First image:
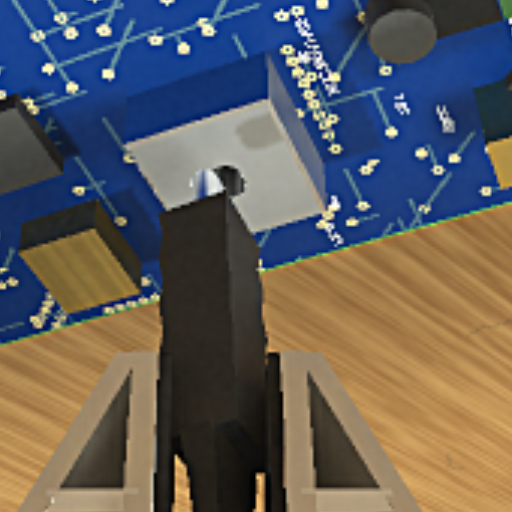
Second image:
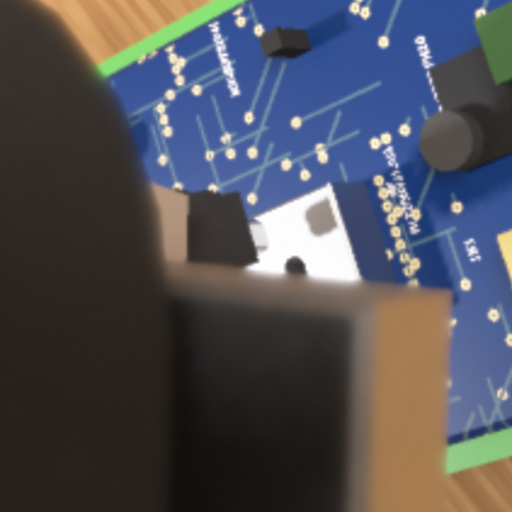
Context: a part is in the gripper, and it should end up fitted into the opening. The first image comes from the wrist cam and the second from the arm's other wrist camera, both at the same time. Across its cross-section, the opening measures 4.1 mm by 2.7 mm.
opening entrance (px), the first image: [228, 182]
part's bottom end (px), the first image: [207, 184]
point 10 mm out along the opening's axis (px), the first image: [229, 264]
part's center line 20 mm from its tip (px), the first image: [215, 361]
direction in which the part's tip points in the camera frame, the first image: [-0.03, -0.75, 0.66]
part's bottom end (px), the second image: [258, 237]
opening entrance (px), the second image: [296, 275]
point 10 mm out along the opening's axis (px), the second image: [239, 282]
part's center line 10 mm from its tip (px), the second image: [201, 236]
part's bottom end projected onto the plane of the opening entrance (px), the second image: [283, 235]
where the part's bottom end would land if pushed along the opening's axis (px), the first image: [208, 149]

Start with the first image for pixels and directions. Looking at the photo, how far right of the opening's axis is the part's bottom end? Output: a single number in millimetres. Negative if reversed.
-2

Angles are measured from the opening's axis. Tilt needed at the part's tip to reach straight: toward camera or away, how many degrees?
Toward, 3°

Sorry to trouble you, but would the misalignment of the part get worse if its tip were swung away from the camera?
Yes

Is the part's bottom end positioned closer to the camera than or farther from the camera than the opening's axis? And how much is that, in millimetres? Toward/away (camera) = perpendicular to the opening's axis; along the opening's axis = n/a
4 mm closer

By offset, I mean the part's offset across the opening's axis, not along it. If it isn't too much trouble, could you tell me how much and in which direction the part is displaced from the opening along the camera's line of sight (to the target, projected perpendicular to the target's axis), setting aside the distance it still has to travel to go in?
4 mm toward the camera

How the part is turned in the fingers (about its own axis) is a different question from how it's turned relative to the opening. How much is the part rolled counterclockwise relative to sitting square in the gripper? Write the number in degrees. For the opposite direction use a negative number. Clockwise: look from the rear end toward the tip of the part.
24

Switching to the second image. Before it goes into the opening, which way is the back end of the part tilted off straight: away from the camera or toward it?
The back end is tilted 2° toward the camera.

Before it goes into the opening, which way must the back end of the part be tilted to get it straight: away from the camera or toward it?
The back end must be tilted 2° away from the camera.
